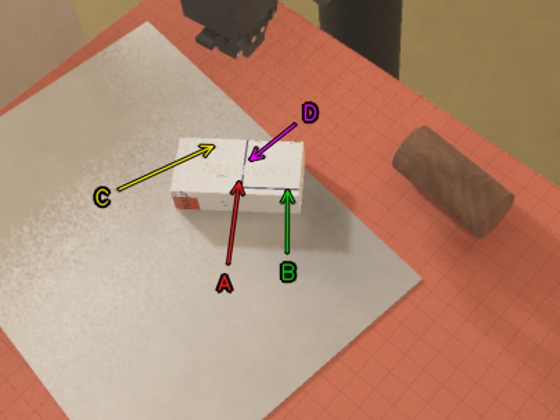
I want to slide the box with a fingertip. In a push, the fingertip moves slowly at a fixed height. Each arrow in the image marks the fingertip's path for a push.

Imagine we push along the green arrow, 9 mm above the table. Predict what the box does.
It slides, and turns counterclockwise by about 30° (seen from above).
